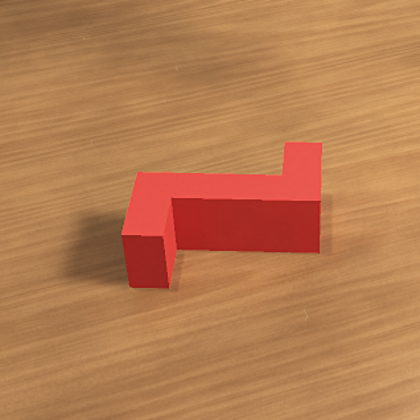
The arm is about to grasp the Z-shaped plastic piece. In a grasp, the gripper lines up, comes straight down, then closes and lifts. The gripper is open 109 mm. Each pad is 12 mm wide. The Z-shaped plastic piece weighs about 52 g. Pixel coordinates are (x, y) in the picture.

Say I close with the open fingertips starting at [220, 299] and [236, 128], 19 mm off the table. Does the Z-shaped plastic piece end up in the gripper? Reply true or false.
true
